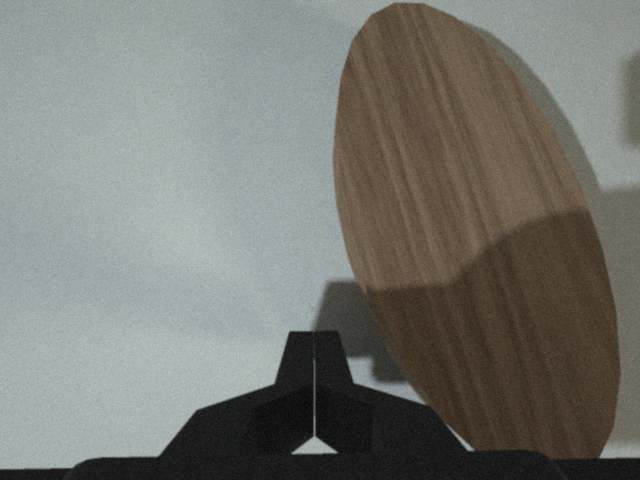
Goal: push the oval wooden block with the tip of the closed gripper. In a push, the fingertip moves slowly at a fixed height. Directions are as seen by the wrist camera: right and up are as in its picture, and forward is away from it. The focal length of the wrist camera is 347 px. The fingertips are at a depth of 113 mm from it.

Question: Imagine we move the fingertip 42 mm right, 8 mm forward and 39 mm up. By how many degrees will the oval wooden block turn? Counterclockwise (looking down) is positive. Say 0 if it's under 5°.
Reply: 0

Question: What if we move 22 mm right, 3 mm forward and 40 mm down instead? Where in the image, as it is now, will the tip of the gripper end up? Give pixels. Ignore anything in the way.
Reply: [380, 468]
